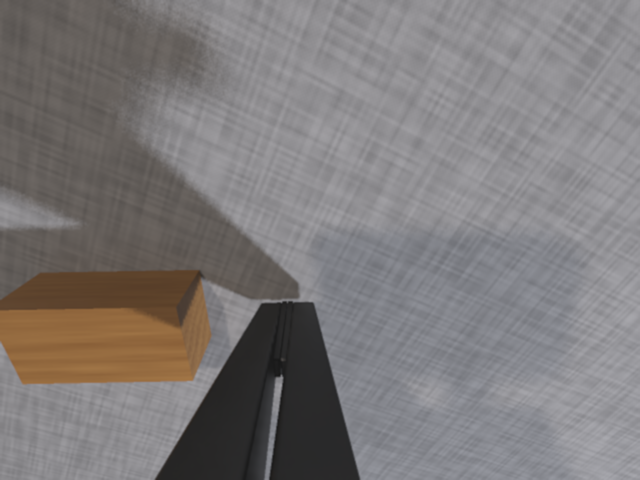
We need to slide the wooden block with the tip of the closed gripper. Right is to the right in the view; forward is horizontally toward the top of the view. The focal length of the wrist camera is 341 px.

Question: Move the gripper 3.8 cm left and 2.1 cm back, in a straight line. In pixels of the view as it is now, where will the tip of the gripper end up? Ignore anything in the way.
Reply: (177, 360)

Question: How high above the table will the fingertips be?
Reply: 0.4 cm

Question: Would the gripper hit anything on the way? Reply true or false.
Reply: true

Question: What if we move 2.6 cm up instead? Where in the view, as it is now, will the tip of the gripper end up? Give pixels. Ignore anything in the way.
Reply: (280, 372)
